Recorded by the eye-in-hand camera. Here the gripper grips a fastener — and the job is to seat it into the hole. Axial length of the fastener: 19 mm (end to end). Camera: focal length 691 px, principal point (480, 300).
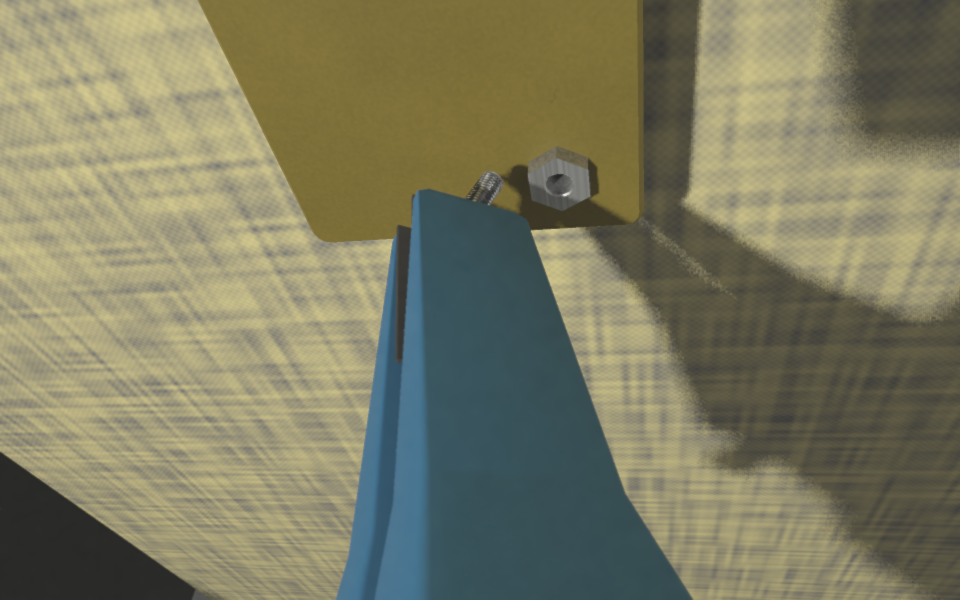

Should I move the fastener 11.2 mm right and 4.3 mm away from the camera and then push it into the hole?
Not yet. Swing the fastener's tail end 19° right, pivoting on its tip. Then make that move, and slide it straight in.
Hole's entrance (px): (559, 185)
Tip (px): (492, 180)
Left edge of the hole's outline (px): (545, 184)
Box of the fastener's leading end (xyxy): [481, 170, 503, 190]
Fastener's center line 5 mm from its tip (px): (479, 198)
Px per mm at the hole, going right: 5.8
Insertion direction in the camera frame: [0.10, -0.76, 0.64]
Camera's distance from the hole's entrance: 12.1 cm
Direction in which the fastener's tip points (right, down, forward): [0.42, -0.67, 0.61]
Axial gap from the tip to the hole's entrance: 5.2 mm
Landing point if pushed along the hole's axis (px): (495, 160)
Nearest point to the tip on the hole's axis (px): (558, 205)
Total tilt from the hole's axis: 19°
